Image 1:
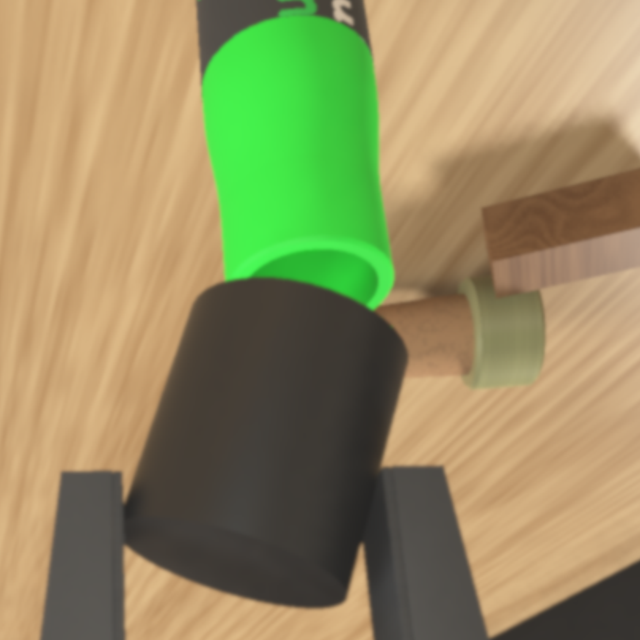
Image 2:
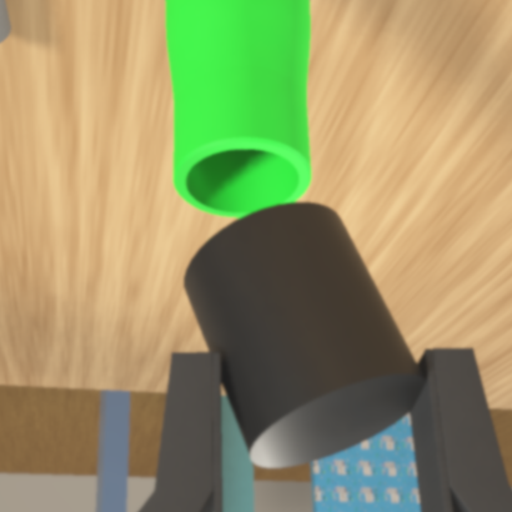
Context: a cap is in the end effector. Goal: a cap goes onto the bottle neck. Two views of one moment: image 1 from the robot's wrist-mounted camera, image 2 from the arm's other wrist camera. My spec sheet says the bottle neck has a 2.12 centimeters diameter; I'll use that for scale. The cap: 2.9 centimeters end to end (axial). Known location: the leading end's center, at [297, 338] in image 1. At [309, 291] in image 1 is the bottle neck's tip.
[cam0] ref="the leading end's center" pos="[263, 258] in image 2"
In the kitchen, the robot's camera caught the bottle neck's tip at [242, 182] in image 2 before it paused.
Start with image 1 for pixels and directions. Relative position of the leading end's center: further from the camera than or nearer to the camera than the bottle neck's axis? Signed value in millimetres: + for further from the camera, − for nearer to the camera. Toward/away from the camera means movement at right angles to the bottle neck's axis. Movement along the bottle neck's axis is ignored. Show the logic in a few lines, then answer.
Image 1: leading end at [297, 338], bottle neck at [309, 291]
Image 2: leading end at [263, 258], bottle neck at [242, 182]
Let g be the gap along the axis, d the offset away from image 1's camera, and s the offset to the right in image 1
s ≈ -2.0 mm
In image 1 it looks 5.3 mm out along the axis: 0.82 g + 0.57 d + 0.01 s = 5.3
In image 2 it looks 11.5 mm out along the axis: 0.83 g - 0.54 d + 0.1 s = 11.5
Solving: g = 10.4 mm, d = -5.7 mm
Answer: -5.7
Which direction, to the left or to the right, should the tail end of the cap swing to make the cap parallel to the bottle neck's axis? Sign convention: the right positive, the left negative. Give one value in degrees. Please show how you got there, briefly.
Leading end at [297, 338]
20 mm back along its center line: [251, 491]
If it were straight, that would be at [312, 492]
The difference has a component of 61.0 px to the left
At about 9.08 px/mm, that's 61.0 / 9.08 = 6.7 mm
Its tail end leans asin(6.7 / 20) = 20° that way, so its leading end points to the right
Answer: 20
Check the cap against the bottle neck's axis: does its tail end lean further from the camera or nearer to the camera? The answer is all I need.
further
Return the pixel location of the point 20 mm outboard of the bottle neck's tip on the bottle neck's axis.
[324, 430]
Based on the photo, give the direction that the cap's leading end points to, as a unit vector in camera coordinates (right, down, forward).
[0.31, -0.90, 0.30]
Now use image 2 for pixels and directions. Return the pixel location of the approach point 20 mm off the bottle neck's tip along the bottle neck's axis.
[245, 302]
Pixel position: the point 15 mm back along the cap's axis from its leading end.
[300, 339]
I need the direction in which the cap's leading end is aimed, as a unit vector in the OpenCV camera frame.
[-0.33, -0.84, 0.43]
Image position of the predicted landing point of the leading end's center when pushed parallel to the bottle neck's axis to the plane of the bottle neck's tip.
[261, 200]
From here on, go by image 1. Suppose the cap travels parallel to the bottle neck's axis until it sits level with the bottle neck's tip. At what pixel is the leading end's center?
[290, 267]
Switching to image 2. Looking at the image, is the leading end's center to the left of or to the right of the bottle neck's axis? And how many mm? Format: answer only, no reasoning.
right, 2.9 mm
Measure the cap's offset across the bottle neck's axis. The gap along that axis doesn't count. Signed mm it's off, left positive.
-2.9 mm
